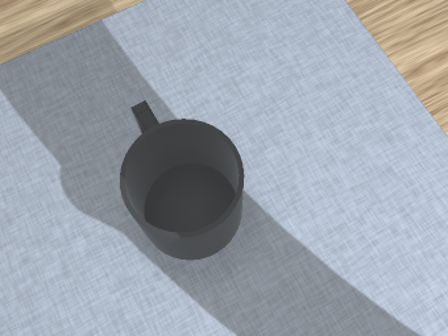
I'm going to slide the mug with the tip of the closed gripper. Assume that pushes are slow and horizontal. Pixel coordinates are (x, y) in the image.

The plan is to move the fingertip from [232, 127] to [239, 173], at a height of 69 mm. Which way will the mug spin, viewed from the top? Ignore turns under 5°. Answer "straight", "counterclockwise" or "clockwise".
clockwise
